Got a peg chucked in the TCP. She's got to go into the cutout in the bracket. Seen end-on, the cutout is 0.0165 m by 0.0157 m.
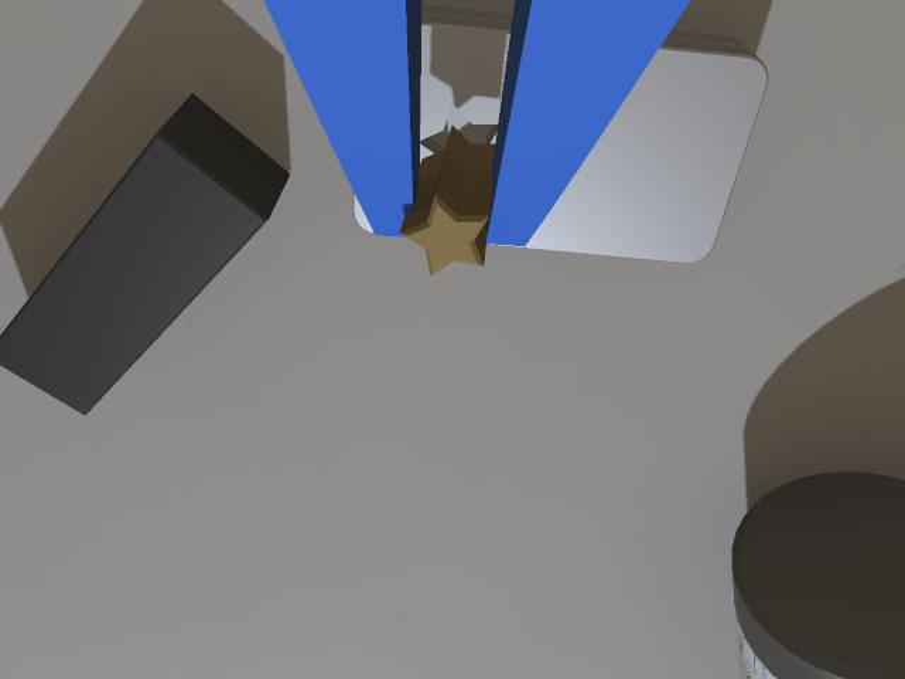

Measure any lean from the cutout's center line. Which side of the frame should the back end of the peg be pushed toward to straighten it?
Right
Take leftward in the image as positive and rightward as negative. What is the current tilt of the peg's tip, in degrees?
-3°
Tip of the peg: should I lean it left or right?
Left.
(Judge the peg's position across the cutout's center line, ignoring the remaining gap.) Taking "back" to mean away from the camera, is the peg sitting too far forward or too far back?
too far forward
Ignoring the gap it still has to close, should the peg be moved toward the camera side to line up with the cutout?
No
